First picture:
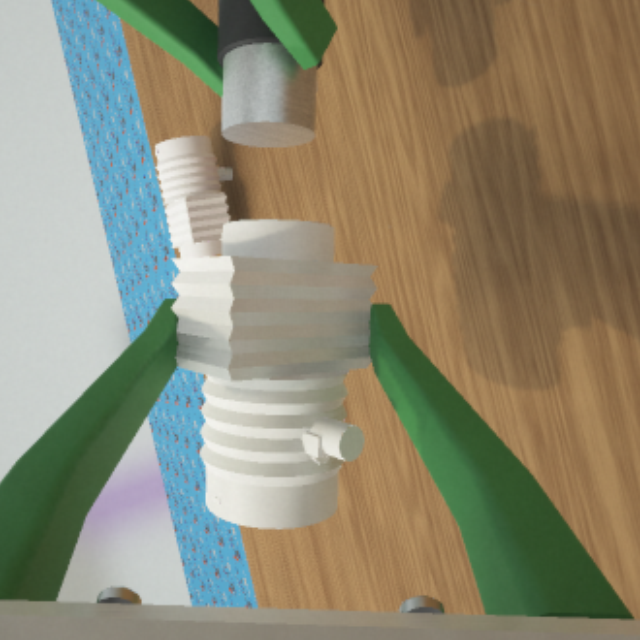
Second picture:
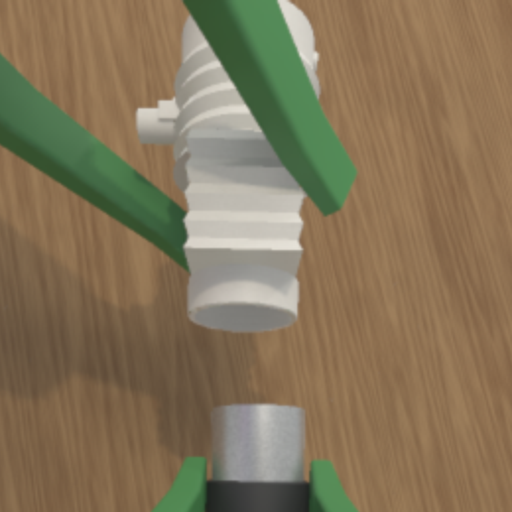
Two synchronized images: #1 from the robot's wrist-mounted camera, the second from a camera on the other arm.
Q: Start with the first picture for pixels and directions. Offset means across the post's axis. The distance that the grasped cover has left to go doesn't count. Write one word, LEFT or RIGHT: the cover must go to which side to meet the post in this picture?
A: LEFT
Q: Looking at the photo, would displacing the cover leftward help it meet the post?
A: Yes
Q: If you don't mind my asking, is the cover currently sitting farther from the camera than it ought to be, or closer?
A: closer
